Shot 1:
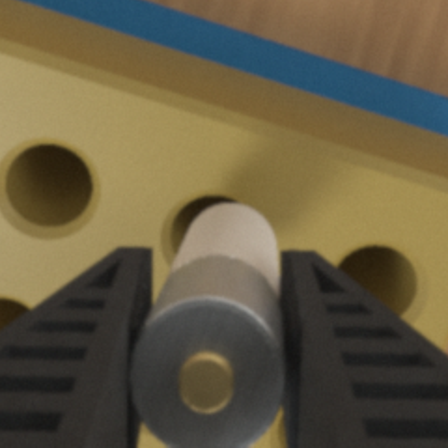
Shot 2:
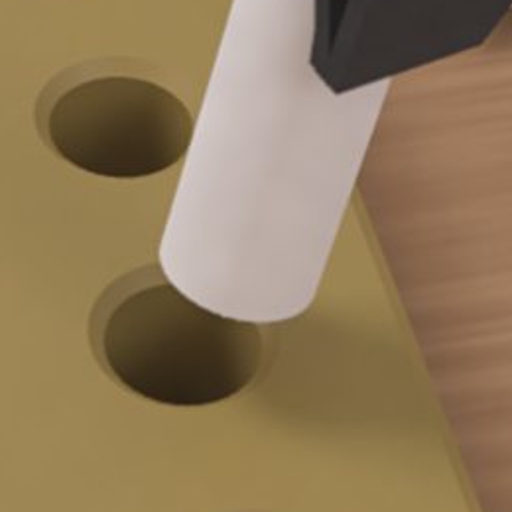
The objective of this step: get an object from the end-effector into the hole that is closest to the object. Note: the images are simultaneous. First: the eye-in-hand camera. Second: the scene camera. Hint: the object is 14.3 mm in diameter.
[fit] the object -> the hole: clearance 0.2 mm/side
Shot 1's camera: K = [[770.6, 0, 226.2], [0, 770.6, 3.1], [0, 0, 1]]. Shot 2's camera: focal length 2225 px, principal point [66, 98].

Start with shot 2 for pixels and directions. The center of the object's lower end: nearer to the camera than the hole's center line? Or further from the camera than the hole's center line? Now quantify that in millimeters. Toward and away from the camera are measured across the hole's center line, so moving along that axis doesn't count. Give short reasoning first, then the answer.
Shot 2: tip at [236, 271], hole at [184, 332]
Shot 1: tip at [230, 249], hole at [213, 240]
Let g be the gap along the axis, d the offset away from shot 2's camera, and s the offset to the right in shot 2
s ≈ 4.1 mm
In shot 2 it looks 5.8 mm out along the axis: 0.65 g + 0.76 d - 0.01 s = 5.8
In shot 1 it looks 1.3 mm out along the axis: 0.43 g - 0.5 d - 0.75 s = 1.3
Solving: g = 9.6 mm, d = -0.5 mm
Answer: nearer, 0.5 mm
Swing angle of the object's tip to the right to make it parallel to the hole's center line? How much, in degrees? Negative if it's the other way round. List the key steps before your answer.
Tip at [236, 271]
20 mm back along its center line: [296, 89]
If it were straight, that would be at [256, 109]
The difference has a component of 38.2 px to the right
At about 12.05 px/mm, that's 38.2 / 12.05 = 3.2 mm
Its back end leans asin(3.2 / 20) = 9° that way, so its tip points to the left
Answer: 9
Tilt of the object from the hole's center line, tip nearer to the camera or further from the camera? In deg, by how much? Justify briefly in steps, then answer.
If it were straight, the object would be seen about 42° from end-on
It's seen about 53° from end-on
Its back end leans 53 - 42 = 11° further from the camera, so its tip points nearer to the camera
Answer: nearer, 11°
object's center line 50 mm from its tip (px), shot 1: [206, 378]
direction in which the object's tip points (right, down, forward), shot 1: [0.05, 0.08, 1.00]
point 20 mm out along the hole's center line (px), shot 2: [199, 181]
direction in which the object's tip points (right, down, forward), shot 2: [-0.21, 0.81, 0.56]
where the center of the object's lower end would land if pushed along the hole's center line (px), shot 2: [228, 341]
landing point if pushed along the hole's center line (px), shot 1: [230, 222]
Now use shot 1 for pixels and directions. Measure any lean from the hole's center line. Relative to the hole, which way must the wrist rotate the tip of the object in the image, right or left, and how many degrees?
Left, 3 degrees
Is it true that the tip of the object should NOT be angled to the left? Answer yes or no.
no
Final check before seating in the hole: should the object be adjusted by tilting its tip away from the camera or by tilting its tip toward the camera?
It should be adjusted by tilting its tip 13° toward the camera.
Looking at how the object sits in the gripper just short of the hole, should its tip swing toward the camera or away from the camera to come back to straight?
Its tip should swing 13° toward the camera.
